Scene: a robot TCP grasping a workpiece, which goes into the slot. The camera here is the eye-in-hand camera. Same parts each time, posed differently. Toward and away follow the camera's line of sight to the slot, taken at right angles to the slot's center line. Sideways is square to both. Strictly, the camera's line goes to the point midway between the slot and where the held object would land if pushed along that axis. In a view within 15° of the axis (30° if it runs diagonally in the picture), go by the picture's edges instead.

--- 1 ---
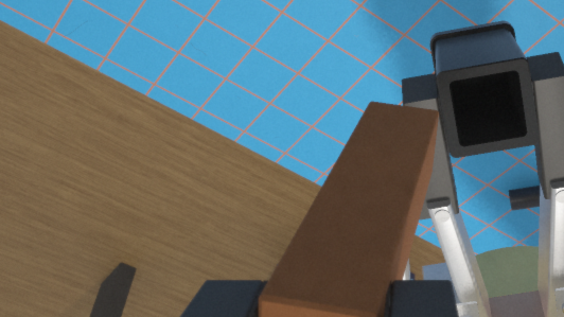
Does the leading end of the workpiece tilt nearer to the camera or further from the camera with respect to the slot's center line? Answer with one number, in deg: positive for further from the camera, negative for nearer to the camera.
-4
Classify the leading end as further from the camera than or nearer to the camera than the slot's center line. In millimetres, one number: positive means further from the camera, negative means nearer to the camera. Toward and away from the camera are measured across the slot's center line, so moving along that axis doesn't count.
1.4
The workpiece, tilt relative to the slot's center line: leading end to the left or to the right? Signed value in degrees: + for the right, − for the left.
7
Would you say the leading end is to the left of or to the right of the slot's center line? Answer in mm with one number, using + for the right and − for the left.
-22.9
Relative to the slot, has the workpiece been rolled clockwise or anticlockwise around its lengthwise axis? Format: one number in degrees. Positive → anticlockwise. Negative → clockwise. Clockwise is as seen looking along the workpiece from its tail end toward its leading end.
-16
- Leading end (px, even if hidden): (401, 137)
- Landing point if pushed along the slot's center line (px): (402, 121)
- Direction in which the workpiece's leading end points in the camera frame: [0.14, -0.38, 0.91]

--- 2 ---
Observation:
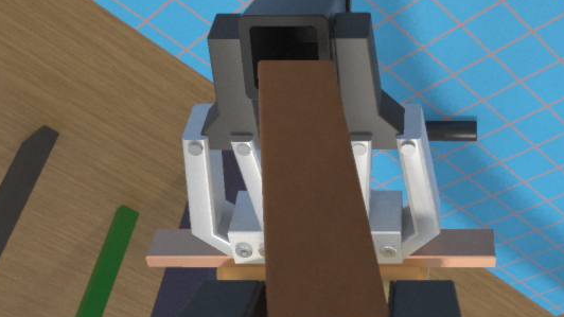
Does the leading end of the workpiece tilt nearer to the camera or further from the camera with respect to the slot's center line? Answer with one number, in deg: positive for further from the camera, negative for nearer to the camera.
-2
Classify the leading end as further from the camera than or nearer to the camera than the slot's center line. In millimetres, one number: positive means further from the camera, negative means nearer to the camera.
-4.1
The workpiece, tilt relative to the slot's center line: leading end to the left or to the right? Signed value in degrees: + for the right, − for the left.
-15
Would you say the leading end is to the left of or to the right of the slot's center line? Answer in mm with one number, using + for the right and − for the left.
6.0
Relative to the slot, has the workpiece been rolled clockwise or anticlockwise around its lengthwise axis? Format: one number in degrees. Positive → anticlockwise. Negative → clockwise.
-5
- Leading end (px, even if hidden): (295, 91)
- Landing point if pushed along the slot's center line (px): (311, 55)
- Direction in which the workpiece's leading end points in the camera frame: [-0.19, -0.54, 0.82]
